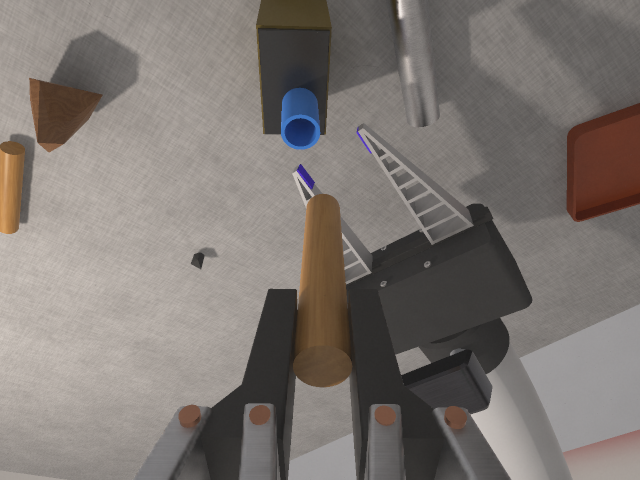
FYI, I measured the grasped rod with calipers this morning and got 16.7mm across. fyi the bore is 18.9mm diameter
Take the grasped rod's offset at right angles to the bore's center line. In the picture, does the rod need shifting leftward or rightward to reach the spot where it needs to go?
It needs shifting leftward.

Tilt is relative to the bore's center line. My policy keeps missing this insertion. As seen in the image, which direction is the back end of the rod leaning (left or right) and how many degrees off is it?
Left, 2.6 degrees

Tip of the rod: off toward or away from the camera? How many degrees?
Away, 15.0°

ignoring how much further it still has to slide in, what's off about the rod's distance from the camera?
it's too far

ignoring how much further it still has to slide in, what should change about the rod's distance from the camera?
make it closer
